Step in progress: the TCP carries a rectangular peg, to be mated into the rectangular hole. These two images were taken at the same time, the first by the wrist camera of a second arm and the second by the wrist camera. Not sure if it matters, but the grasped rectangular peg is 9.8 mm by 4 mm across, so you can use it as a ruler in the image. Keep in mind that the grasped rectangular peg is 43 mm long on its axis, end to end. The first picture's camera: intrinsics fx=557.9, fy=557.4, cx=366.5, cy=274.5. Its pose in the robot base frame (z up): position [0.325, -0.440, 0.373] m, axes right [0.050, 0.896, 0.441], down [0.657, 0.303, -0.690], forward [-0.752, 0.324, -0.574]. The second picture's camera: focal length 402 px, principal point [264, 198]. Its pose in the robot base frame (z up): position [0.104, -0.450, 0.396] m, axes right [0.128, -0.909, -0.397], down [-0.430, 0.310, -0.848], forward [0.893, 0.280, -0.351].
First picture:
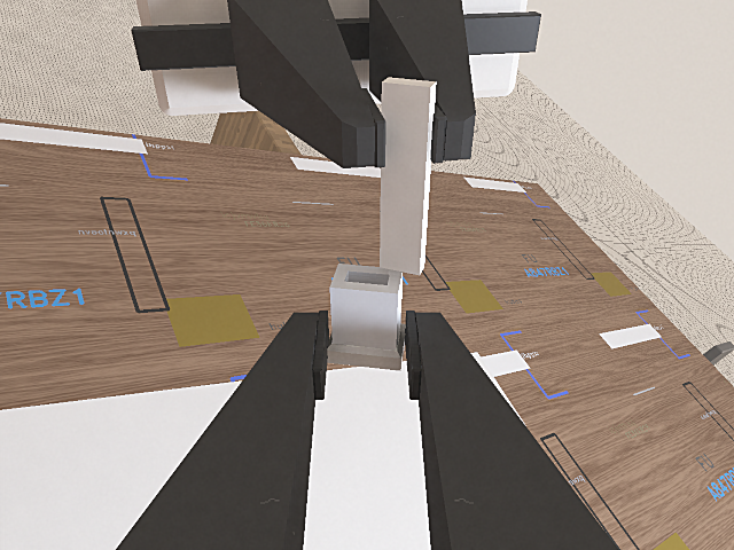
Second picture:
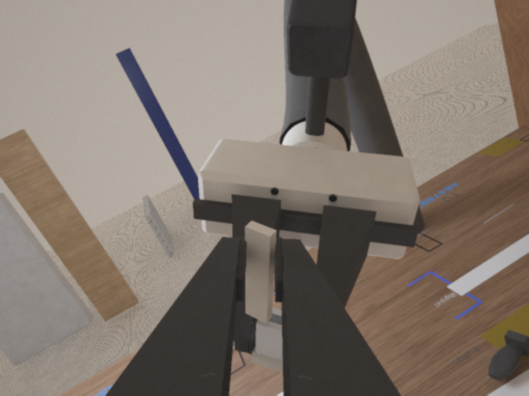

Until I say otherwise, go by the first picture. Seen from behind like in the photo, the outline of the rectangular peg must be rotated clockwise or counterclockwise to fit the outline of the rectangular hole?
counterclockwise
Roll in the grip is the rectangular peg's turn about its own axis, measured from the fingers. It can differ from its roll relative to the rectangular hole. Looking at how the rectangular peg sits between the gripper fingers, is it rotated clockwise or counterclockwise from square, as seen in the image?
Clockwise
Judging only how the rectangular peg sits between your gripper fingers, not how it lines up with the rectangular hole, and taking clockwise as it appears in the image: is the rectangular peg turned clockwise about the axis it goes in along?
Yes
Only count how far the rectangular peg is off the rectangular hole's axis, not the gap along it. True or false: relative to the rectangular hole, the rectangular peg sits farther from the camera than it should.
True
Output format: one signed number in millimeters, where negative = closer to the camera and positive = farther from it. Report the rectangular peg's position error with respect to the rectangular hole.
2
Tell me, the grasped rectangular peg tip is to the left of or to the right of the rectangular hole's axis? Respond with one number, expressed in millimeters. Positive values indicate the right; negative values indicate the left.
8
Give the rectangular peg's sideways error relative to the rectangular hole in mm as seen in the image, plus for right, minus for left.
+8 mm
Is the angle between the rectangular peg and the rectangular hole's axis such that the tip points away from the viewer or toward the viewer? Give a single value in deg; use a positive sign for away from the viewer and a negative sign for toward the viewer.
-1.2
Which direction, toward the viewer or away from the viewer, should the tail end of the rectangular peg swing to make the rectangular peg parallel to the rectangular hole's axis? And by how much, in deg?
1.2° toward
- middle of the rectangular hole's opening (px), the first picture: [367, 278]
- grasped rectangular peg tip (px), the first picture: [402, 267]
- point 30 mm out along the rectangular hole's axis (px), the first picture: [366, 159]
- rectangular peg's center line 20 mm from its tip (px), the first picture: [404, 189]
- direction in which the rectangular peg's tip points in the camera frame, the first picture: [0.00, 0.83, 0.56]
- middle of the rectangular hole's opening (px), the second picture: [279, 319]
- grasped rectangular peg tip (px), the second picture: [258, 314]
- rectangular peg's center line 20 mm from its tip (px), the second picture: [259, 278]
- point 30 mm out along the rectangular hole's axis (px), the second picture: [283, 262]
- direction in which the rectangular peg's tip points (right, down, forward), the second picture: [-0.02, 0.84, 0.55]
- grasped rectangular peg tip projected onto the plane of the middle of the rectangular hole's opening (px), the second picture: [258, 318]
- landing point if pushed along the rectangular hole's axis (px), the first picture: [401, 274]
